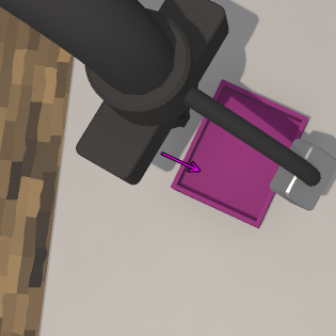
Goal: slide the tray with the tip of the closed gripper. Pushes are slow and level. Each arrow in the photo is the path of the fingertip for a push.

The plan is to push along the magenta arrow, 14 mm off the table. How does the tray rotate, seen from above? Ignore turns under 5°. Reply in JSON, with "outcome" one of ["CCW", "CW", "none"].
{"outcome": "CCW"}
